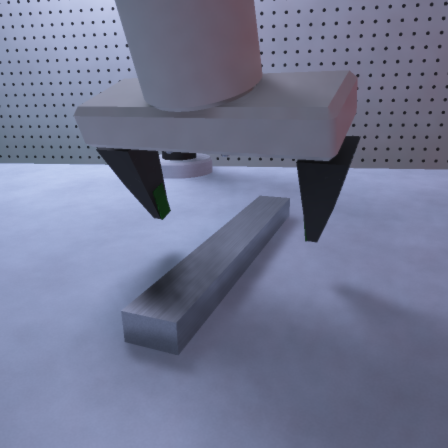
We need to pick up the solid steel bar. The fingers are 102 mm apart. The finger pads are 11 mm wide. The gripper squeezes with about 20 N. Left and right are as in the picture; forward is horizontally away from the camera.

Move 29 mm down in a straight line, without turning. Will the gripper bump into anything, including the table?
Yes
